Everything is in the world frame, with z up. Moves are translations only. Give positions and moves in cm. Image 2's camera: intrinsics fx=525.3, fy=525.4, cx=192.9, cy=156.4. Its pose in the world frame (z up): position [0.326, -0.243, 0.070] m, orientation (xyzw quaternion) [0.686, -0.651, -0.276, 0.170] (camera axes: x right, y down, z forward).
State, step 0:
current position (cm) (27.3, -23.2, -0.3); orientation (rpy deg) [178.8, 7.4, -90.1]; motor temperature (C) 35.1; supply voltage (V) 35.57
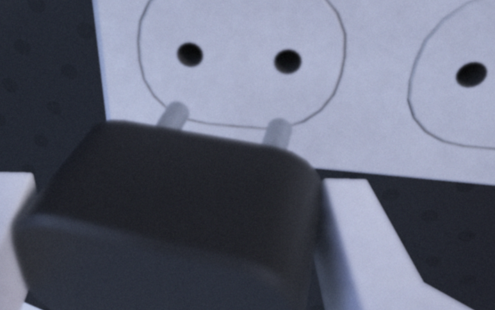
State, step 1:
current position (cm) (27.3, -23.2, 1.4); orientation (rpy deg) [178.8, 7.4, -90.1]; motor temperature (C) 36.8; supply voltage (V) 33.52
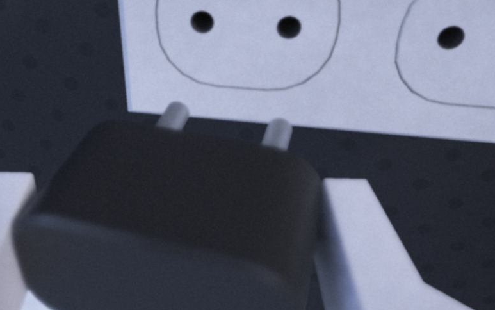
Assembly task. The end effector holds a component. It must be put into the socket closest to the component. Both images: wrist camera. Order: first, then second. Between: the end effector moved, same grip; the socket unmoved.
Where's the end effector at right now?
(27.3, -23.2, 1.4)
